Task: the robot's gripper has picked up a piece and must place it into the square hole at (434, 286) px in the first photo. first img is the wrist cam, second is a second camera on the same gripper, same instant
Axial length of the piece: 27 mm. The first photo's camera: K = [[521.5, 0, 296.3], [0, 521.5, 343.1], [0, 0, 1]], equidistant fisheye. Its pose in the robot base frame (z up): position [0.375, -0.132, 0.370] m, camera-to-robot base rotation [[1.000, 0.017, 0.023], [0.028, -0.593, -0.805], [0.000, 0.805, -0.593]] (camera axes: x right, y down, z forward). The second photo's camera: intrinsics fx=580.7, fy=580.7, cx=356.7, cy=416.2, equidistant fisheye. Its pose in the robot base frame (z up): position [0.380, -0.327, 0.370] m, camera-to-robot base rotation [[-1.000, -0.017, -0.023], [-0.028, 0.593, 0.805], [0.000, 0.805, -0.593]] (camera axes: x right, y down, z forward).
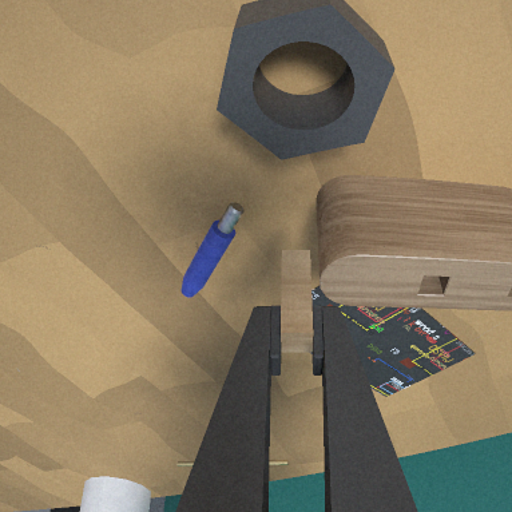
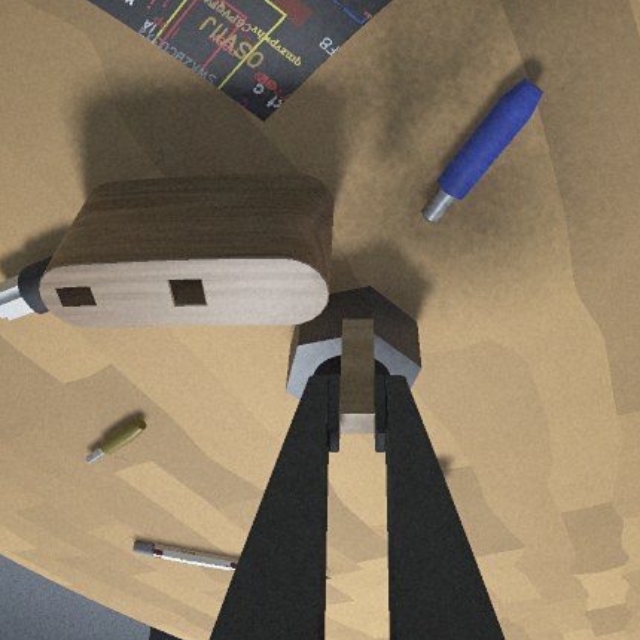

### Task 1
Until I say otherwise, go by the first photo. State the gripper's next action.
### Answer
Shift the piece 36.8 mm right and 18.8 mm away from the camera. Then slide it straight in.
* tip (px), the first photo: [295, 260]
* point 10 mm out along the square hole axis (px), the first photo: [439, 313]
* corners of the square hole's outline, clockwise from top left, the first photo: [424, 276], [449, 277], [443, 295], [418, 294]
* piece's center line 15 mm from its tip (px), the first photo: [296, 302]
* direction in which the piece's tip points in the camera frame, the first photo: [-0.01, -0.80, 0.60]
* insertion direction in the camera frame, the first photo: [0.00, -0.81, 0.59]
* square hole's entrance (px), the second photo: [187, 292]
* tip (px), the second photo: [358, 330]
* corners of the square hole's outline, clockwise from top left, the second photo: [168, 280], [200, 280], [206, 304], [174, 305]
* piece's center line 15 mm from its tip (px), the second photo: [357, 378]
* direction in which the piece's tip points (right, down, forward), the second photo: [0.01, -0.81, 0.58]
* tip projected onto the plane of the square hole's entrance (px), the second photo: [358, 325]
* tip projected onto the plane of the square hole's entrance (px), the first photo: [295, 255]
